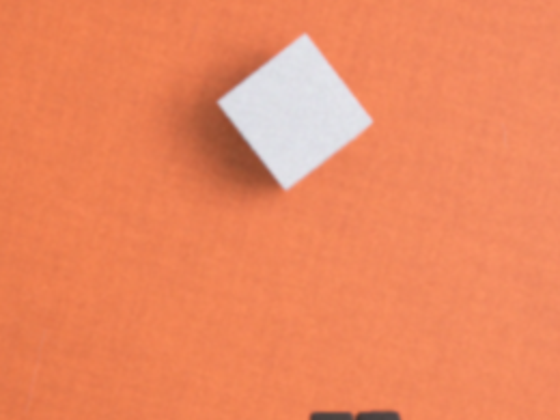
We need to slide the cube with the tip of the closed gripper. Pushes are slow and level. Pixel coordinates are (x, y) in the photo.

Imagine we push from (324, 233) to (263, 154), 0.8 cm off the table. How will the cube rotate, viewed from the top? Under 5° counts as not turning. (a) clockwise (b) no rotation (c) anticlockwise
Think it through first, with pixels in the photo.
In the photo, it goes mostly up.
The center of mass is at (295, 117).
The push's line passes left of the center of mass.
Pushing up, left of the center of mass, turns it clockwise.
Answer: a
